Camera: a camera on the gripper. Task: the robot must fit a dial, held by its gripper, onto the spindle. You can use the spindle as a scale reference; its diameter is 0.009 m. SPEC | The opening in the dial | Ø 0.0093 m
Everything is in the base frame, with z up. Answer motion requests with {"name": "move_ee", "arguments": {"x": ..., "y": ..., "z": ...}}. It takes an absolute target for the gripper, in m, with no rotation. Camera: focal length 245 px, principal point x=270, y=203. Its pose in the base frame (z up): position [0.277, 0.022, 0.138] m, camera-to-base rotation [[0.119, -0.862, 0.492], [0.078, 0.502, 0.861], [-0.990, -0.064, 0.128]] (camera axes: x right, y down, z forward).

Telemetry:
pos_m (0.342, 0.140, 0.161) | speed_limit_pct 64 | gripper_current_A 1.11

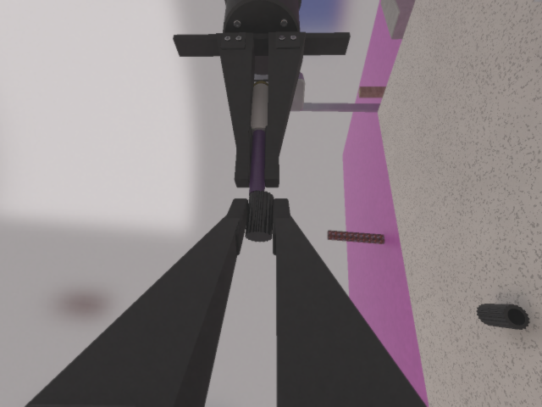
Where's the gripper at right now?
(0.342, 0.140, 0.161)
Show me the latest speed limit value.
64%
